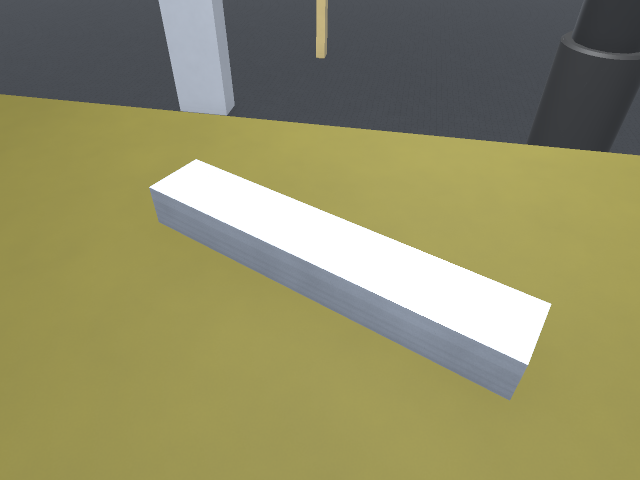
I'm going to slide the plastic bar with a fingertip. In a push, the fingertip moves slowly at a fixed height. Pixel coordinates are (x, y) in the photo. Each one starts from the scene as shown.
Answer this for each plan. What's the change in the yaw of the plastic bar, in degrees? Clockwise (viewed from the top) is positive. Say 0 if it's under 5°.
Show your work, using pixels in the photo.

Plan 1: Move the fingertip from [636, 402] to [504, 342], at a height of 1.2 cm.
Center of mass: [322, 256]
Looking along the push, its line passes 0.1 cm left of the center of mass.
That leaves almost no lever to turn it.
Answer: 0

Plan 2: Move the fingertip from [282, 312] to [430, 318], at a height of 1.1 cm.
Center of mass: [322, 256]
Looking along the push, its line passes 3.7 cm right of the center of mass.
Pushing on the right turns it counterclockwise.
Answer: -10

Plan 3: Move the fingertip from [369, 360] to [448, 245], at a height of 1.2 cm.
Center of mass: [322, 256]
Looking along the push, its line passes 5.1 cm right of the center of mass.
Pushing on the right turns it counterclockwise.
Answer: -34

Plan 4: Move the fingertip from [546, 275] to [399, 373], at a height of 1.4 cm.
Center of mass: [322, 256]
Looking along the push, its line passes 7.6 cm left of the center of mass.
Pushing on the left turns it clockwise.
Answer: 30

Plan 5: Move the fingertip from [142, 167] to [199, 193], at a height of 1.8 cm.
Center of mass: [322, 256]
The line of the push goes through the center of mass.
That leaves almost no lever to turn it.
Answer: 0
